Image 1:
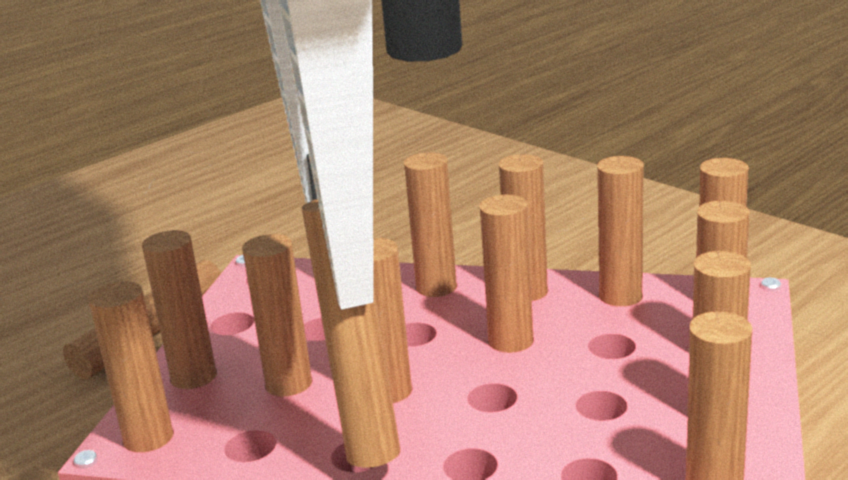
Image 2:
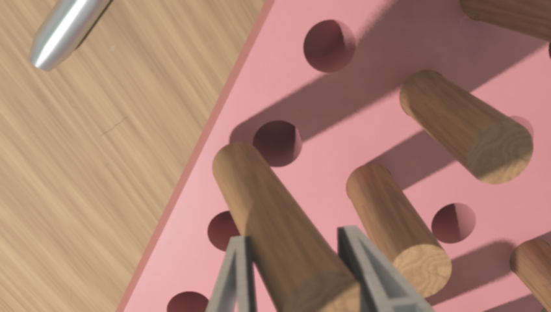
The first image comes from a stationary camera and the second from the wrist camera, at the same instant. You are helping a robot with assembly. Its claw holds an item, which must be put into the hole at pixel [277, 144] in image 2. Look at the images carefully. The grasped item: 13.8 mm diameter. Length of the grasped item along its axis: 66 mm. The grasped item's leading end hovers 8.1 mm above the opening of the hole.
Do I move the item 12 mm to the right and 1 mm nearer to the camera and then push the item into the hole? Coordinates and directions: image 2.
Not yet. Swing the item's tail end 11° to the left, pivoting on its tip. Then make that move, and push it straight in.
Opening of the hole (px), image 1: (357,455)
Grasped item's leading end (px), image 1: (373,454)
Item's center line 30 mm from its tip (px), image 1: (354,344)
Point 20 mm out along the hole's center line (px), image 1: (349,392)
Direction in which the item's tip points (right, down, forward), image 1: [0.14, 0.95, 0.27]
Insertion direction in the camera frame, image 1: [0.08, 0.89, 0.44]
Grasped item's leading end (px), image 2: (237,166)
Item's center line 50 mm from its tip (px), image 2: (293,259)
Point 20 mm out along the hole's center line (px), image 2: (284,171)
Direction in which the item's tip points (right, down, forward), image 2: [-0.27, -0.32, 0.91]
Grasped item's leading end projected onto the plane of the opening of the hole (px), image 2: (236,155)

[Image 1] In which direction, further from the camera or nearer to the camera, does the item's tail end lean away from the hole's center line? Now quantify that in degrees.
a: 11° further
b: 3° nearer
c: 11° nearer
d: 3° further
a

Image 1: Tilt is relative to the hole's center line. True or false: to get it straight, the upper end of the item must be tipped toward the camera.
True
